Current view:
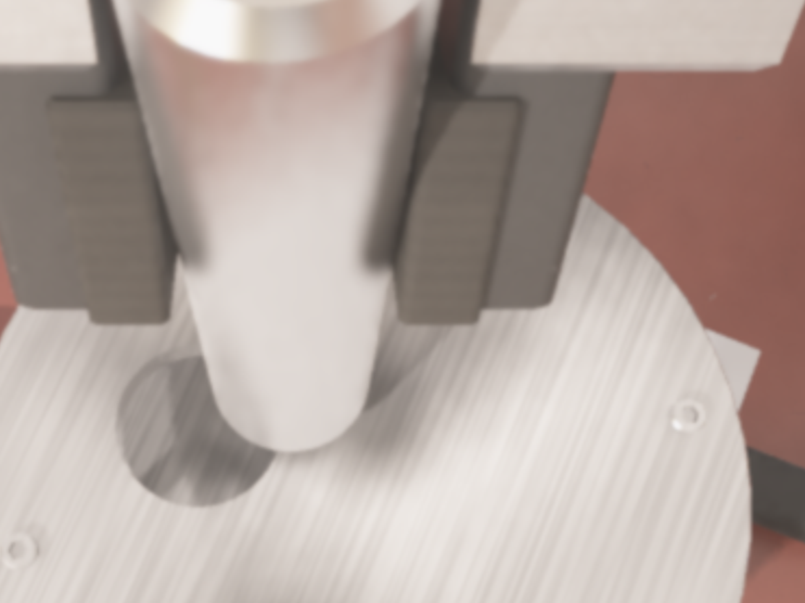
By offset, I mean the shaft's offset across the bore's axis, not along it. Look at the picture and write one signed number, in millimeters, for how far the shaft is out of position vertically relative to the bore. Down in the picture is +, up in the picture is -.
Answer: -5.7 mm

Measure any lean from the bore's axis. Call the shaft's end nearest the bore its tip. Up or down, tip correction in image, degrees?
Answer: Up 6°

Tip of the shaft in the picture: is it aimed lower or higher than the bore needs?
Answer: lower

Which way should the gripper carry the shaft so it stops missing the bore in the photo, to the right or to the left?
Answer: It should carry it to the left.
